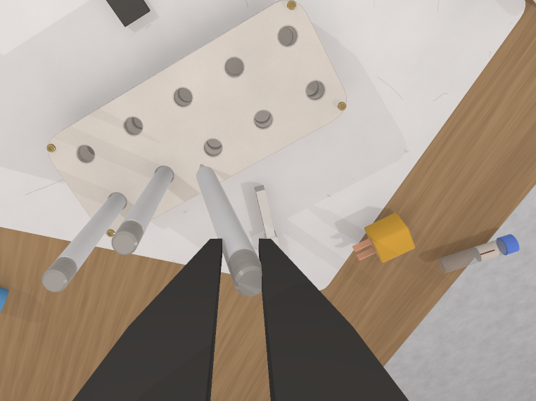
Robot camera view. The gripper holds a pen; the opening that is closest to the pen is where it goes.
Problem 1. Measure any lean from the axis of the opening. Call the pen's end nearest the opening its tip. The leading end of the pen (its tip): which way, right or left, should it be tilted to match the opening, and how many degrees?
Right, 11°
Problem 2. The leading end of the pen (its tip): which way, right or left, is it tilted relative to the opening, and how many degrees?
Left, 11°
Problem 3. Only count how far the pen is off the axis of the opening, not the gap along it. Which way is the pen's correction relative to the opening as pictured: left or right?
Right
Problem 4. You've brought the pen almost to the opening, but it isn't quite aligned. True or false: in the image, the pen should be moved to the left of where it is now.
False
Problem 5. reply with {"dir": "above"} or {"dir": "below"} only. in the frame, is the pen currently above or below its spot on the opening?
{"dir": "below"}
